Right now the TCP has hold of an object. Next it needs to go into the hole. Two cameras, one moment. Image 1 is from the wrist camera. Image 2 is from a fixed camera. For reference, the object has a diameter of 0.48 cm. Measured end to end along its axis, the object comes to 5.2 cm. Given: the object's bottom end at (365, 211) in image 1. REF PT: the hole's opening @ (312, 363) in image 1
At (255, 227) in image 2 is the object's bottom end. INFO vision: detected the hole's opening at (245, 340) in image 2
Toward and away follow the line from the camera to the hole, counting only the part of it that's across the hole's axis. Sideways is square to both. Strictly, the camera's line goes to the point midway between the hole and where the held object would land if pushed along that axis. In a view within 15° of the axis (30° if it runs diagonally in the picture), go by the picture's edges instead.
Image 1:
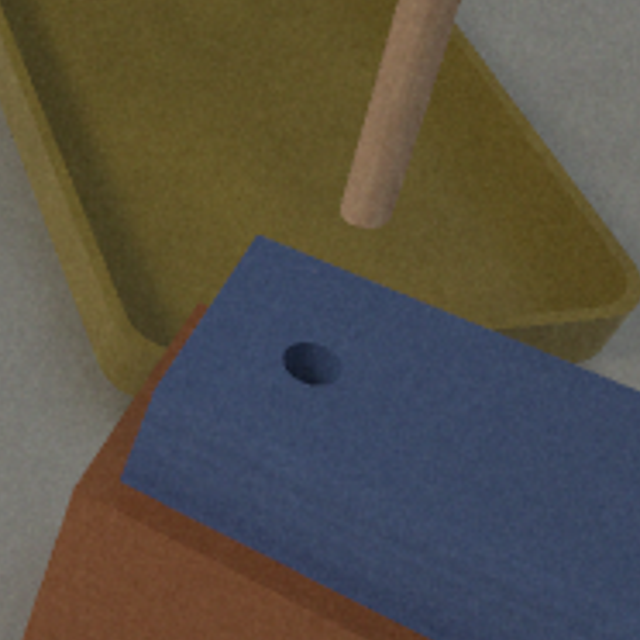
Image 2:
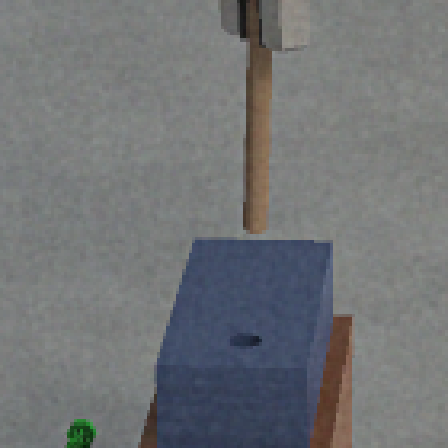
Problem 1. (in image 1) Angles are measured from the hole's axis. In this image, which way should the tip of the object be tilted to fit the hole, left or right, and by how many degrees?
Left, 7 degrees
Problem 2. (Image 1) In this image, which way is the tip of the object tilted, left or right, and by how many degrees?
Right, 7 degrees
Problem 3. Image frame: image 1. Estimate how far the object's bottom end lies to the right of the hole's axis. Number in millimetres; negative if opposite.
-2
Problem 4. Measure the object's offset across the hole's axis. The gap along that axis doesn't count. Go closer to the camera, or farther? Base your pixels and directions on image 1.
Farther.
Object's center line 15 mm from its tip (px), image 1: (401, 92)
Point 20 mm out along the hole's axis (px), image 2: (244, 248)
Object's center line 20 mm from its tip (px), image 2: (257, 137)
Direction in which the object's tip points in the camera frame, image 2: [0.01, 0.85, 0.52]
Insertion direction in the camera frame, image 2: [0.03, 0.91, 0.40]
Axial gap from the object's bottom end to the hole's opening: 25 mm
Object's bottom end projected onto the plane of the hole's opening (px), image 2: (256, 345)
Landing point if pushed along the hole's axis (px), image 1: (286, 369)
